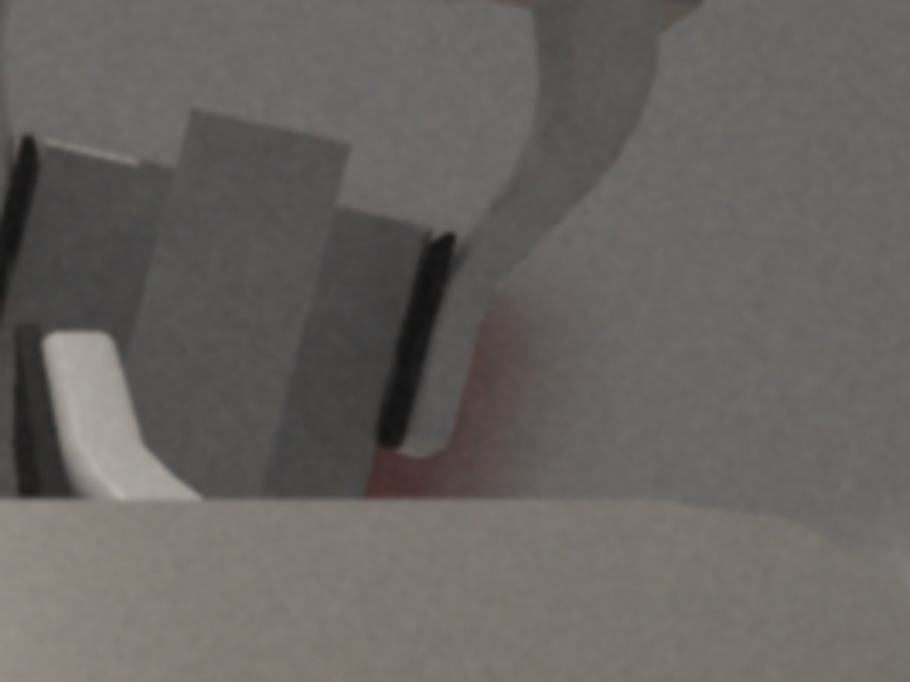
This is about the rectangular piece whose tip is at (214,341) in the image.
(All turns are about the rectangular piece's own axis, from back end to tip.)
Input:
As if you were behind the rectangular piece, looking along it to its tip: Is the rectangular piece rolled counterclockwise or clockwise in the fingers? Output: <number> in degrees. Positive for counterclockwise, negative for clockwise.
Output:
0
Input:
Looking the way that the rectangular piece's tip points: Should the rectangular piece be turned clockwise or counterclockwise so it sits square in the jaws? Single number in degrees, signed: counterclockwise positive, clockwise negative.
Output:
0
